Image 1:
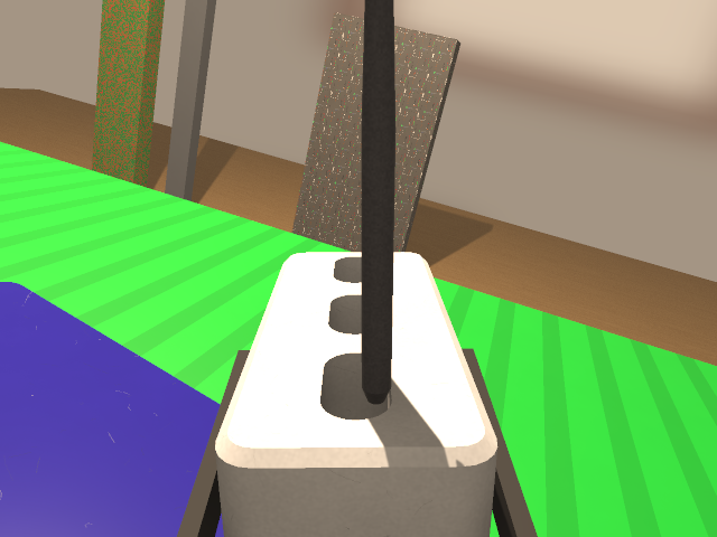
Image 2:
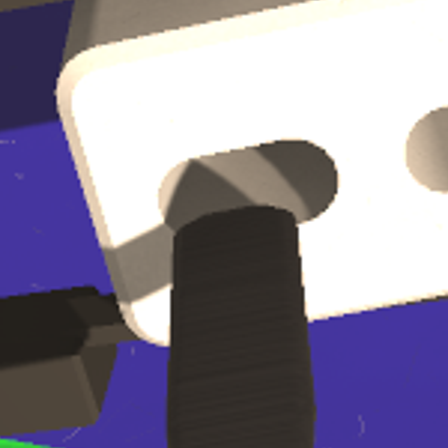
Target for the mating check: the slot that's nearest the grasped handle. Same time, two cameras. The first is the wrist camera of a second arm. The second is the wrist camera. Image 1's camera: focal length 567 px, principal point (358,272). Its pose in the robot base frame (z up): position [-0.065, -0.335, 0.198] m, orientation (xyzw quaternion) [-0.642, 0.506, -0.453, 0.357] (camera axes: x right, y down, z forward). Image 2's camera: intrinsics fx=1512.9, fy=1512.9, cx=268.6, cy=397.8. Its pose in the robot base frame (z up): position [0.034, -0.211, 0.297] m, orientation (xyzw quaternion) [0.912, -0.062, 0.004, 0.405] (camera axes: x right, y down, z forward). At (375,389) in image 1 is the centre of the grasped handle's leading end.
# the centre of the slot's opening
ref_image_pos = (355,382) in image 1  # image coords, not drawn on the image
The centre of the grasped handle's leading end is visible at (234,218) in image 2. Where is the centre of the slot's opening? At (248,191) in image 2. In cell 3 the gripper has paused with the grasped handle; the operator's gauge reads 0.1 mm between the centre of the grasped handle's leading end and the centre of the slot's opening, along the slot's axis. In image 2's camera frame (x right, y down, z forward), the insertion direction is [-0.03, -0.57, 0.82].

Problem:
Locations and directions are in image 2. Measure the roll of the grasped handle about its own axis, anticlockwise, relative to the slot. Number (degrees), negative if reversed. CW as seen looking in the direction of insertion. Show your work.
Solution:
Across its leading end, its midline runs from (198,225) to (271,212)
Matched to the slot, that would run from (198,226) to (271,211)
So it's rolled about 1° clockwise
Answer: -1
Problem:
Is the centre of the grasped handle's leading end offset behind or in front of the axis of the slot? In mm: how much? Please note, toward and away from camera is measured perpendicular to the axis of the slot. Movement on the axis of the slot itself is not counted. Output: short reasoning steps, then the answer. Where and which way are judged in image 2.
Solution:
Image 2: leading end at (234,218), slot at (248,191)
Image 1: leading end at (375,389), slot at (355,382)
Let g be the gap along the axis, d the offset away from image 2's camera, and s the offset to the right in image 2
s ≈ -1.9 mm
In image 2 it looks 3.6 mm out along the axis: 0.45 g + 0.89 d + 0.01 s = 3.6
In image 1 it looks -1.2 mm out along the axis: 0.87 g - 0.09 d + 0.49 s = -1.2
Solving: g = 0.1 mm, d = 4.0 mm
Answer: 4.0 mm behind
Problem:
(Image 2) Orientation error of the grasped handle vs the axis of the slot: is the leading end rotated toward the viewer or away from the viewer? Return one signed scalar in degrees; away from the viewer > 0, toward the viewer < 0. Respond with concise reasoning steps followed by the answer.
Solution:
If it were straight, the grasped handle would be seen about 28° from end-on
It's seen about 28° from end-on
Its back end leans 28 - 28 = 0°
Answer: 0
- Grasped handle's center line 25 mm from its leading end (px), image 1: (376,257)
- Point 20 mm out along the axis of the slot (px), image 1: (355,280)
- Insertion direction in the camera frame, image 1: [0.00, 0.95, 0.33]
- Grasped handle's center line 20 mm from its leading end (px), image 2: (237,296)
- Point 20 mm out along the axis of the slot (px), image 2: (251,267)
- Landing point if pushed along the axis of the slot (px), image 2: (234,218)
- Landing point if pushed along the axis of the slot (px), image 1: (375,389)
